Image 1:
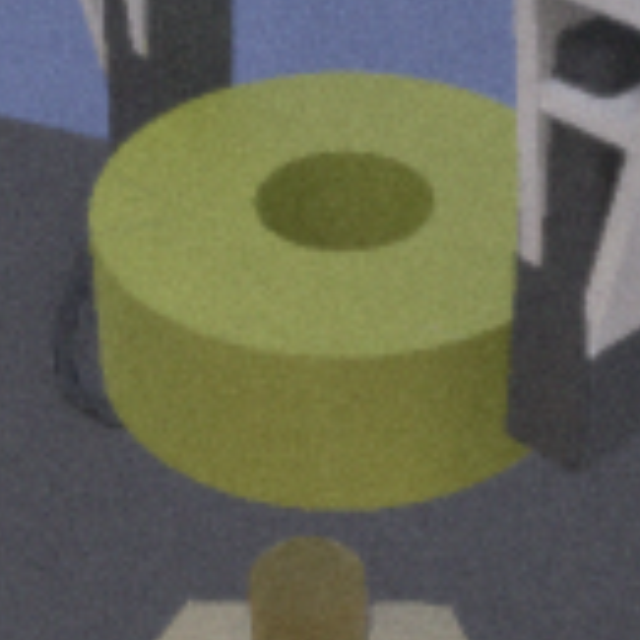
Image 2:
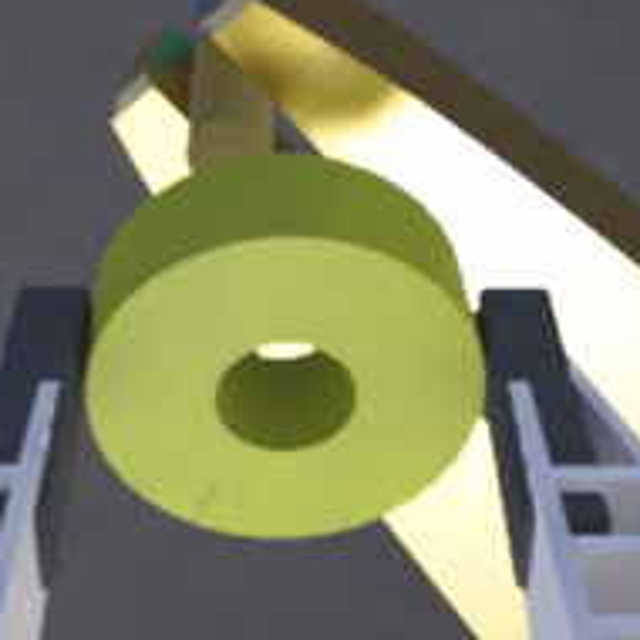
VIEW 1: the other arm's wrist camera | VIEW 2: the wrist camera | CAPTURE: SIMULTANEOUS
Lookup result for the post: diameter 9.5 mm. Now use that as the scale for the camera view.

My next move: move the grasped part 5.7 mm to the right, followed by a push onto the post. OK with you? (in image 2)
No. That move goes the wrong way. Tilt the grasped part's back end 2° to the left, pivoting on its leading end. Move the grasped part 5.7 mm to the left. Then push it straight on.

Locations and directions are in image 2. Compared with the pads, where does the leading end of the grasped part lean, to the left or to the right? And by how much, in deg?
Left, 2°

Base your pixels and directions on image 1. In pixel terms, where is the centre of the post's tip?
(305, 558)

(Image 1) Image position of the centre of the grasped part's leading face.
(345, 348)

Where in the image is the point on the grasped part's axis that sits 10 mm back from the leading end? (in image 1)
(345, 236)

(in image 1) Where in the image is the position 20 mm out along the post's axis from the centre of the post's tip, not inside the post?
(296, 359)

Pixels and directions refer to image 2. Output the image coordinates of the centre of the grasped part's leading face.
(280, 306)

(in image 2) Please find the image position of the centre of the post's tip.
(228, 166)

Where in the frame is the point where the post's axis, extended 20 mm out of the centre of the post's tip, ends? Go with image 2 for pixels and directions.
(221, 279)

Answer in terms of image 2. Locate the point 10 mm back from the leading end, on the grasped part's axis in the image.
(284, 376)

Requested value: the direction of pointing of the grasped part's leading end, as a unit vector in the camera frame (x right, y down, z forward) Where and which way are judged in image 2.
[-0.03, -0.58, 0.81]

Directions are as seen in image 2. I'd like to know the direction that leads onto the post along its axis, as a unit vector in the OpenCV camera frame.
[0.01, -0.58, 0.81]

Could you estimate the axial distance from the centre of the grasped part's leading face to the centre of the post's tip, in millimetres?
24.1 mm

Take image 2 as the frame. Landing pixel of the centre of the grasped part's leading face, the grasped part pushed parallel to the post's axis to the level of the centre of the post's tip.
(281, 167)

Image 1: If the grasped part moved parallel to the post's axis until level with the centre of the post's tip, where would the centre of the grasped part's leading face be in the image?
(353, 594)
